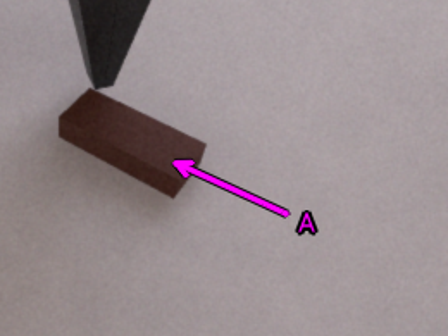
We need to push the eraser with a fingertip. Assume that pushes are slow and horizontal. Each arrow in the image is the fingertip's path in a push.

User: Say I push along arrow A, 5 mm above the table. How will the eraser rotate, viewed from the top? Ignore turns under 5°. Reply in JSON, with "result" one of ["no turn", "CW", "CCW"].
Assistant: {"result": "no turn"}
